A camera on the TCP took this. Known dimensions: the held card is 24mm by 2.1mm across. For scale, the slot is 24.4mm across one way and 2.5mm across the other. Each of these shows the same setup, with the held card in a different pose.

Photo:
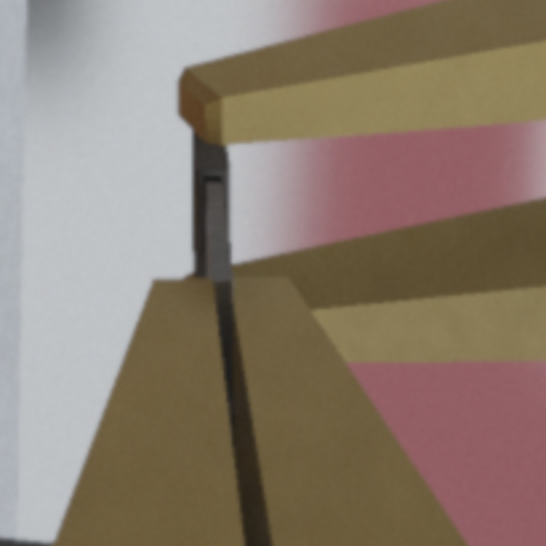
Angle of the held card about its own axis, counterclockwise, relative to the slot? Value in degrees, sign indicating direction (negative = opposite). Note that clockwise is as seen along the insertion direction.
0.0
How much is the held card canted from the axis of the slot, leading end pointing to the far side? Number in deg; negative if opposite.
0.0
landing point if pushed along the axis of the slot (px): (213, 258)
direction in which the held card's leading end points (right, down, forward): [-0.02, -0.22, 0.97]

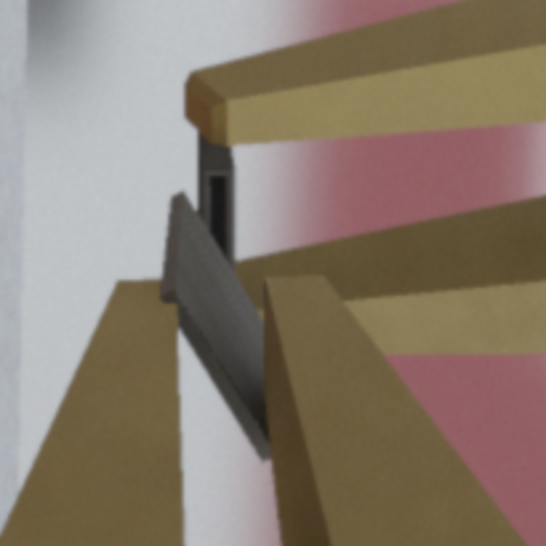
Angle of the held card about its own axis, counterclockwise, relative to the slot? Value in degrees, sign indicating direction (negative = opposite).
29.4
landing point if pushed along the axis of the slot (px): (217, 235)
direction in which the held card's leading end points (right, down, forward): [0.03, -0.23, 0.97]

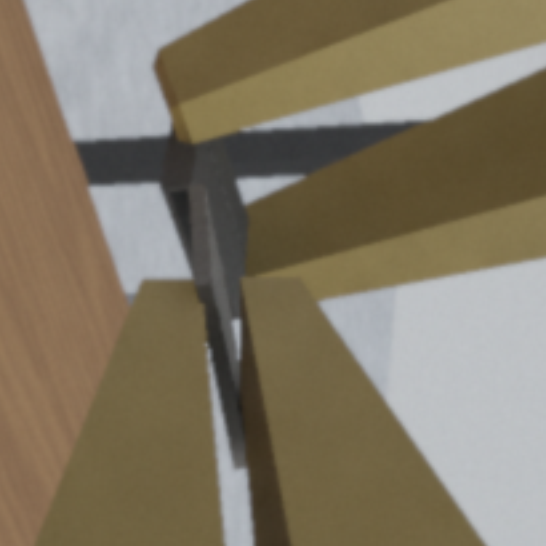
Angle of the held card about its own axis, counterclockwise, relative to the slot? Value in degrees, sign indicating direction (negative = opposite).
-4.1
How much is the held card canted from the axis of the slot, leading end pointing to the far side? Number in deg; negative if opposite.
18.5
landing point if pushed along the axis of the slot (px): (217, 224)
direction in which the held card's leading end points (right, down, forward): [-0.02, -0.22, 0.97]

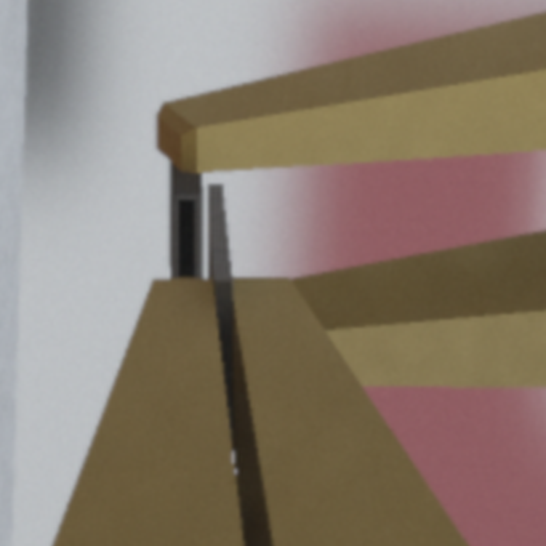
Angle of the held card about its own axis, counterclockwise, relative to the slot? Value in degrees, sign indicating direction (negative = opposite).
0.3
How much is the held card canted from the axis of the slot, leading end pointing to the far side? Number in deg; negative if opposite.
-2.7
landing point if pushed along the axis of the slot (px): (212, 238)
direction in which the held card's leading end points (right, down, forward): [-0.01, -0.21, 0.98]

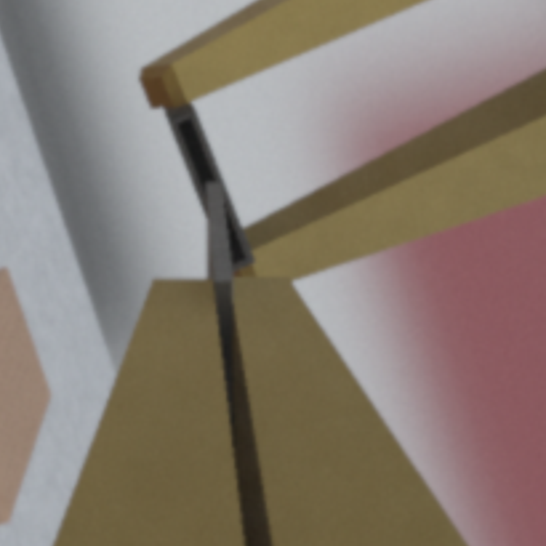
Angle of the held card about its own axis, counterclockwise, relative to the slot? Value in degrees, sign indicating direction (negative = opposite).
-20.5
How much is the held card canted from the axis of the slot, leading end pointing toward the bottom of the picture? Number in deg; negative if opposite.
-11.3
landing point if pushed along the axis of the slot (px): (199, 222)
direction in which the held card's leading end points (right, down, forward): [-0.02, -0.22, 0.97]
